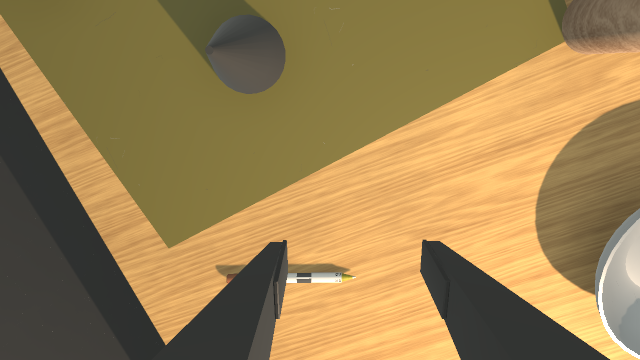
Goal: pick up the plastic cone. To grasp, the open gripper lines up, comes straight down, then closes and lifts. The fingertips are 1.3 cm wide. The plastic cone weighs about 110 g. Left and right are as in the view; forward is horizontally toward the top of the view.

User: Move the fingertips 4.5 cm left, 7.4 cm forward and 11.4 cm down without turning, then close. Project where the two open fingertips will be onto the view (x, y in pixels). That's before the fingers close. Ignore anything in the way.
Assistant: (227, 52) and (308, 51)

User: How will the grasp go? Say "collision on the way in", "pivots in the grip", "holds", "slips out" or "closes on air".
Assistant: collision on the way in

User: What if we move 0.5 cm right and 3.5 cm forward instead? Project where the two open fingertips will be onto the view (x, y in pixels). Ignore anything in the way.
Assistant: (301, 161) and (445, 160)

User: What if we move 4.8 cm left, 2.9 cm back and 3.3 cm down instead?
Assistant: (193, 277) and (296, 277)

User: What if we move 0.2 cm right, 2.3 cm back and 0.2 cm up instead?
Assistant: (293, 315) and (422, 314)

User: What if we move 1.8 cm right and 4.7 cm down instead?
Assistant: (334, 209) and (435, 209)
